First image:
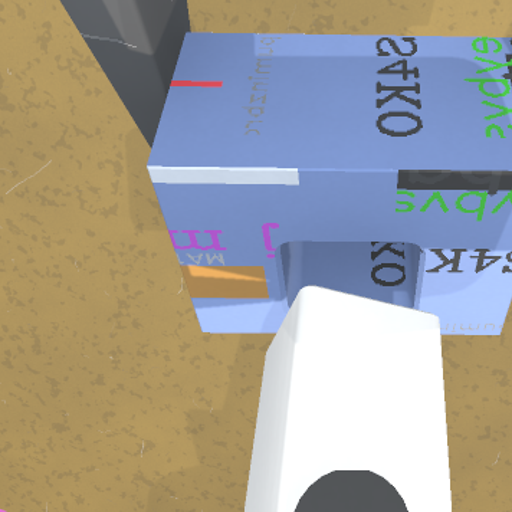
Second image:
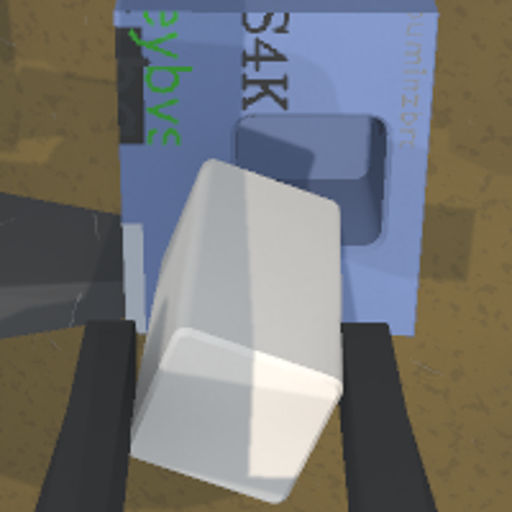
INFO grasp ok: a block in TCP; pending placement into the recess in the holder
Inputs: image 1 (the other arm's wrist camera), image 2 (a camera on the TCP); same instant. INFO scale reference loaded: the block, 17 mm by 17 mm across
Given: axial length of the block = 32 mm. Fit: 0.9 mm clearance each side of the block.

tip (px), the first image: (349, 334)
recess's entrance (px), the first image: (350, 283)
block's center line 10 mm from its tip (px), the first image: (346, 413)
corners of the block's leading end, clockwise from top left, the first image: (307, 283), (437, 314), (385, 377), (269, 352)
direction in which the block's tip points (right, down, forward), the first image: [0.01, -0.70, 0.71]
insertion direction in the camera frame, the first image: [0.00, -0.74, 0.67]
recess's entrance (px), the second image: (310, 185)
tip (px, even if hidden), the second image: (249, 235)
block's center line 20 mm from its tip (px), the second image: (239, 341)
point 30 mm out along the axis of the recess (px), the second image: (324, 329)
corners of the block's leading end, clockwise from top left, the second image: (209, 158), (337, 204), (287, 307), (164, 264)
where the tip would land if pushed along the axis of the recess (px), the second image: (248, 183)
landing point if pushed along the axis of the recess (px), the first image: (351, 252)
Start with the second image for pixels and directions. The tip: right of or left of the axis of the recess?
left
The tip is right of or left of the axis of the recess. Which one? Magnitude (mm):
7.8 mm left
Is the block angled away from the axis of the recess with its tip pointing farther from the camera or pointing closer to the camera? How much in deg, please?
1 degree closer
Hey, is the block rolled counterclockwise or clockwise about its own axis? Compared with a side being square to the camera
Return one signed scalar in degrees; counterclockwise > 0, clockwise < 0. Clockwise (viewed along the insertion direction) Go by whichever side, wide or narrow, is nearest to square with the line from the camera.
-16
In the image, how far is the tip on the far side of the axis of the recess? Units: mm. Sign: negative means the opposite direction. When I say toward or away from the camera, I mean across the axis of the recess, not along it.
-0.7
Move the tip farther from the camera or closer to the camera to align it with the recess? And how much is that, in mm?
0.7 mm farther
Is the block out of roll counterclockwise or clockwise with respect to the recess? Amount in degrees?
20 degrees clockwise
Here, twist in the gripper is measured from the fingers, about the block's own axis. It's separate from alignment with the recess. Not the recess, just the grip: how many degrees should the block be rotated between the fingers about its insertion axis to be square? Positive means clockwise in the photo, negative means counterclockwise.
-20°
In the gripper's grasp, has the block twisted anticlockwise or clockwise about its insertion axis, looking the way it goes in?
Clockwise
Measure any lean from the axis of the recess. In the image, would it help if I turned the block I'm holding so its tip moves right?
No
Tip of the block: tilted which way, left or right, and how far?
3° to the right
